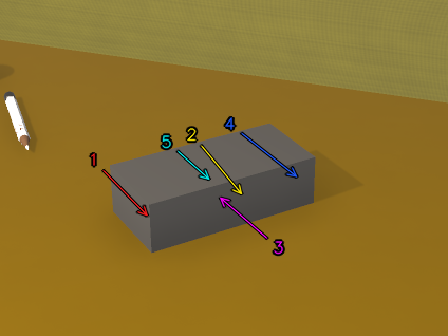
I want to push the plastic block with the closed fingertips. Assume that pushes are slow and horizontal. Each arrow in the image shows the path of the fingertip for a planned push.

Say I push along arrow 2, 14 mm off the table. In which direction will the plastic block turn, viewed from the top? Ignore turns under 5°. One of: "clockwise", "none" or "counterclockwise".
clockwise
